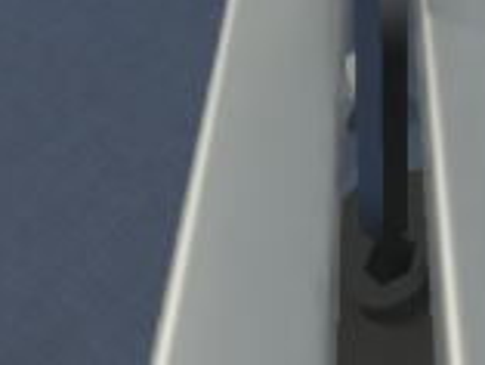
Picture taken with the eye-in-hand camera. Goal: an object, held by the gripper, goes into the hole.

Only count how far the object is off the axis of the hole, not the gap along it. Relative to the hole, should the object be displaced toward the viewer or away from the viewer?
Away from the viewer
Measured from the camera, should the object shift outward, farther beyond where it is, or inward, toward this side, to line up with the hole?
Outward
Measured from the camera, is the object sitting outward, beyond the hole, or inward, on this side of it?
Inward
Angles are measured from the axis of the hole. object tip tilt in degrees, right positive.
-16
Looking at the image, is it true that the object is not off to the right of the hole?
No
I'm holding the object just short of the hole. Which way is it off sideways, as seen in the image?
Right.
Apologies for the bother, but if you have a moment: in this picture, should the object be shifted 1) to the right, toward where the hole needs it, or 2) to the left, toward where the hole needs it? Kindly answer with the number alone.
2
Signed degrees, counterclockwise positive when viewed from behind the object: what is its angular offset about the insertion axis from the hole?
+19
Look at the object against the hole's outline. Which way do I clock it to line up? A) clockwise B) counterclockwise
A
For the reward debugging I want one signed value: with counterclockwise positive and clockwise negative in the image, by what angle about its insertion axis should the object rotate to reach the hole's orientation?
-19°
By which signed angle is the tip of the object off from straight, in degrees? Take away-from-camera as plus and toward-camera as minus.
+14°
